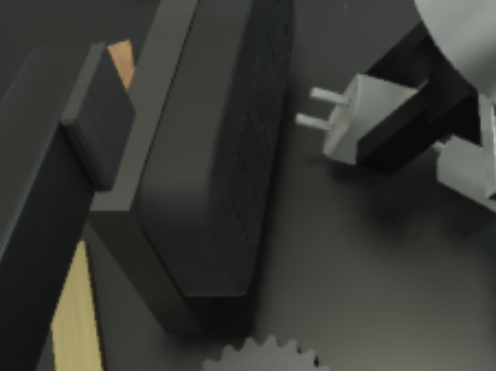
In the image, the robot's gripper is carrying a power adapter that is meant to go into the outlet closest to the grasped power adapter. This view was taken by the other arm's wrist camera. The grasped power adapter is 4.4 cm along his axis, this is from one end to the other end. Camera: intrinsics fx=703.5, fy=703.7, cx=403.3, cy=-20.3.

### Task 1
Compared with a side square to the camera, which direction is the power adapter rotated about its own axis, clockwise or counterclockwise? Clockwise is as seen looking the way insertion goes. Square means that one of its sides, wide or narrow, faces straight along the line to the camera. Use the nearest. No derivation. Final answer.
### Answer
clockwise
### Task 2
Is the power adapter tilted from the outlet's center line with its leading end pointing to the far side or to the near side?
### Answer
near side
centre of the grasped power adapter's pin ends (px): (302, 105)
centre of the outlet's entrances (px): (267, 89)
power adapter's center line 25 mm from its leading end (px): (363, 121)
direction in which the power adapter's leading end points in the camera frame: [-0.92, -0.30, -0.26]
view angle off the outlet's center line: 77 deg
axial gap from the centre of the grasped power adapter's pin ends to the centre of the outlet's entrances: 13.0 mm
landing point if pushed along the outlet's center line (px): (269, 105)
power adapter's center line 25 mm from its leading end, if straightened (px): (367, 104)
